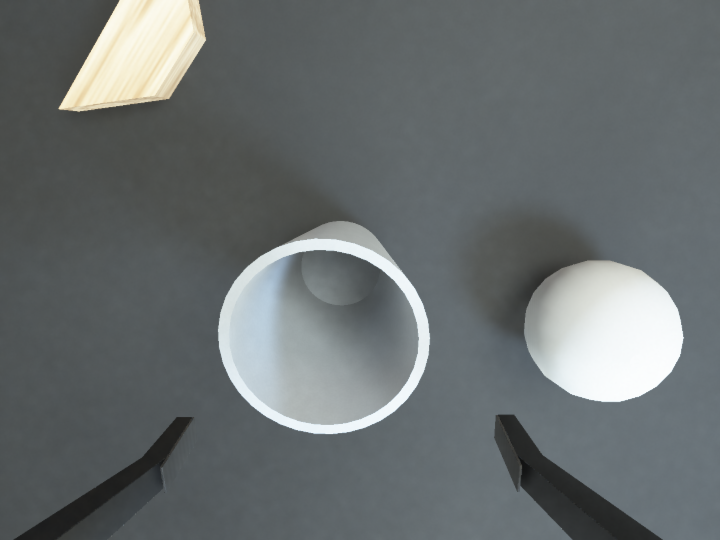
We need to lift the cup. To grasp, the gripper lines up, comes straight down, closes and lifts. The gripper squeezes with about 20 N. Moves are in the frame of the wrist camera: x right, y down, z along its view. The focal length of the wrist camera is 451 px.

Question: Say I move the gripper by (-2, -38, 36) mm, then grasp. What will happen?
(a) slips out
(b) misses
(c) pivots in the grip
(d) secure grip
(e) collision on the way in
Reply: d
